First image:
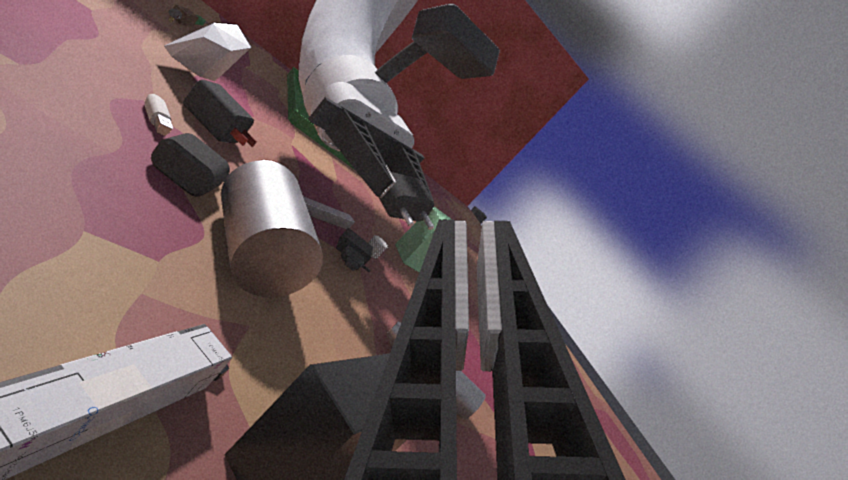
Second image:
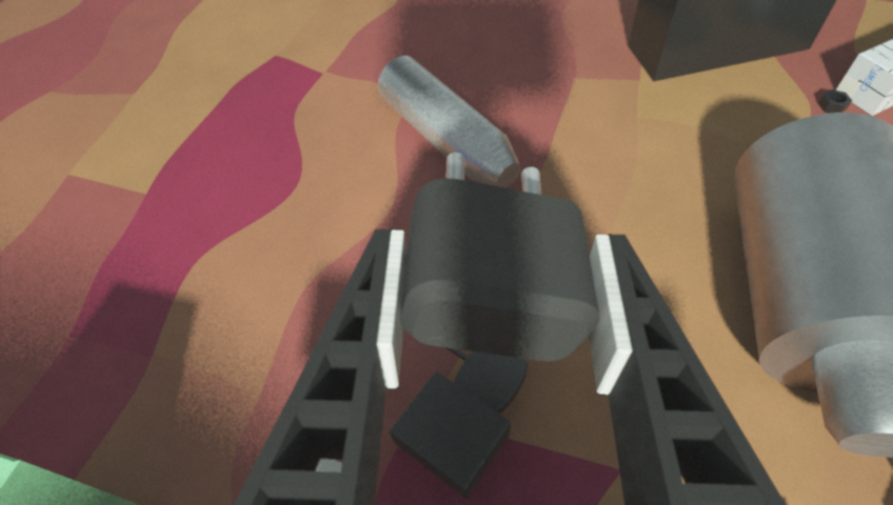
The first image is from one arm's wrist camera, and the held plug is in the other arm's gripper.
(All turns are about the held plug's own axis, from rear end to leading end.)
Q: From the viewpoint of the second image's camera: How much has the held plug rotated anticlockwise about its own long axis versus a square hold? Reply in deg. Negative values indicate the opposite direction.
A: -13

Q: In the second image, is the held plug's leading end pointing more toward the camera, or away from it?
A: away

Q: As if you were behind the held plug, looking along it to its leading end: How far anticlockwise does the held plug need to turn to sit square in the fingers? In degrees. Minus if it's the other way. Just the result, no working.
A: 13
